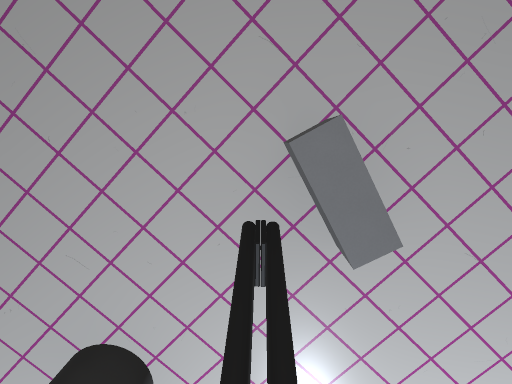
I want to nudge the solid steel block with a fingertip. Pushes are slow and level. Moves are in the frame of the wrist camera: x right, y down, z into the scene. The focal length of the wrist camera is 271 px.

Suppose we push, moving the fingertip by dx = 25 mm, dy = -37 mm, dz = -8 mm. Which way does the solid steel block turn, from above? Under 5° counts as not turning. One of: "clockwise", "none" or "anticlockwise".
clockwise

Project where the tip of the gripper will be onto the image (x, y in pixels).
(319, 155)

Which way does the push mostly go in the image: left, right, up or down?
up

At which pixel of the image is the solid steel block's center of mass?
(338, 190)

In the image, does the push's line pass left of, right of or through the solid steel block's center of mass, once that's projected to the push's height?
Left of it

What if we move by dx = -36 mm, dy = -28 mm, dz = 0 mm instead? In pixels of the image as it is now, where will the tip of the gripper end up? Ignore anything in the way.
(181, 178)

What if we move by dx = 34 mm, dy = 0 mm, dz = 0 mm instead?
(336, 240)

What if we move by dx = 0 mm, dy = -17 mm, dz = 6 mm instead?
(260, 202)

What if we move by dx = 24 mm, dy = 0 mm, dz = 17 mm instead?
(306, 234)

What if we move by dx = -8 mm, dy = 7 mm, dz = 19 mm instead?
(244, 247)

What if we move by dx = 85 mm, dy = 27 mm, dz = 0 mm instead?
(448, 301)
